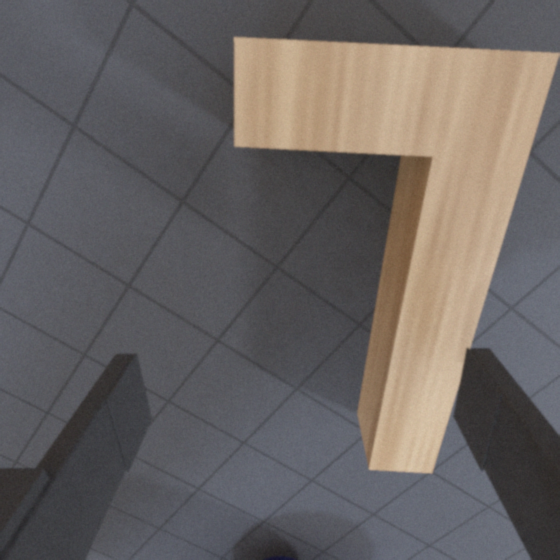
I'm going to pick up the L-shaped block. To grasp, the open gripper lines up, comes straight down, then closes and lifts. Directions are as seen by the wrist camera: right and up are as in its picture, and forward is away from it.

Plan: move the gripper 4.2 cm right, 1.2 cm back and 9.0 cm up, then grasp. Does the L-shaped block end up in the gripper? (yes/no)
no

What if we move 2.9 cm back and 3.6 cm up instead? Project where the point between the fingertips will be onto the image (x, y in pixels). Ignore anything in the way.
(306, 245)

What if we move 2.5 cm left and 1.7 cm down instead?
(209, 446)

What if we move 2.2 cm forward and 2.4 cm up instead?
(296, 295)

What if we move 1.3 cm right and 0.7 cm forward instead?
(342, 379)

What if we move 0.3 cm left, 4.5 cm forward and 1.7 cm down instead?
(285, 396)
